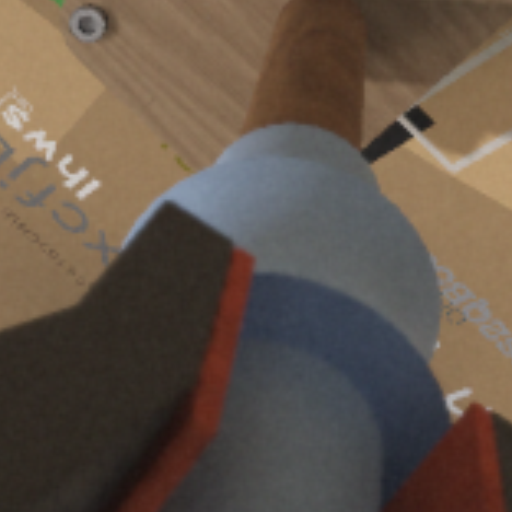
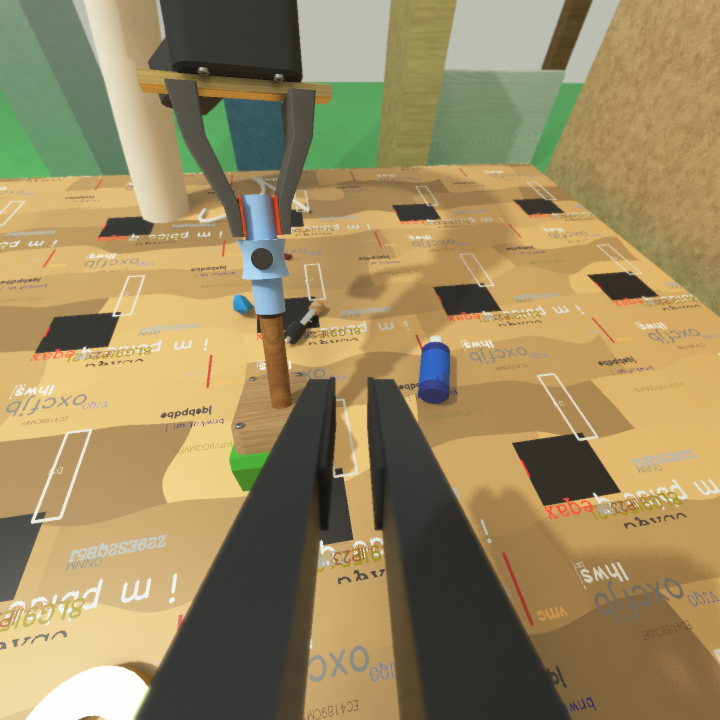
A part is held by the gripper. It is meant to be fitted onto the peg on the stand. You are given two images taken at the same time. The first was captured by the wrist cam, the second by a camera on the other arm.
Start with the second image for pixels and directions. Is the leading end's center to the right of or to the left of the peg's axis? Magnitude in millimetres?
0.4 mm right
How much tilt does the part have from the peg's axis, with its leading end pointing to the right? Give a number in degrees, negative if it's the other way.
-0.3
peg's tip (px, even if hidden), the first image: (292, 192)
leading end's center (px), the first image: (292, 207)
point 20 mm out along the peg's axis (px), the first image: (275, 284)
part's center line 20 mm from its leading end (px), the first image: (276, 304)
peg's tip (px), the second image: (270, 316)
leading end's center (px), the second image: (270, 311)
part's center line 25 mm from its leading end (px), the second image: (265, 269)
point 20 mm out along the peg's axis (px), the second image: (266, 283)
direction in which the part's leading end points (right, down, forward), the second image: [0.04, 0.93, 0.36]
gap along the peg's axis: 2.8 mm
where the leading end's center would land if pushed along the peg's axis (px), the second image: (271, 316)
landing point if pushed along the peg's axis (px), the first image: (294, 196)
